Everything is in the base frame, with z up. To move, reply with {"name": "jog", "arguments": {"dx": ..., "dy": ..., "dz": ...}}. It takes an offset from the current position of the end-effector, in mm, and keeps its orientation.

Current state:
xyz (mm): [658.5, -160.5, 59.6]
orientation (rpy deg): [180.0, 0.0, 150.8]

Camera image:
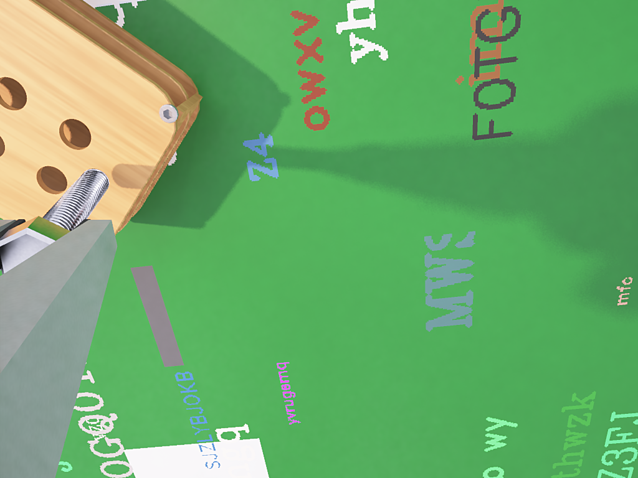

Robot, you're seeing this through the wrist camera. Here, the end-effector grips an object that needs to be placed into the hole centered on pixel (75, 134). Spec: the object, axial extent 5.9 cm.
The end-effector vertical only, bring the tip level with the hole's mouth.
{"name": "jog", "arguments": {"dx": 0.0, "dy": 0.0, "dz": -7.4}}

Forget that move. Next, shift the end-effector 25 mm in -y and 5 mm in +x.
{"name": "jog", "arguments": {"dx": 5.0, "dy": -25.0, "dz": 0.0}}
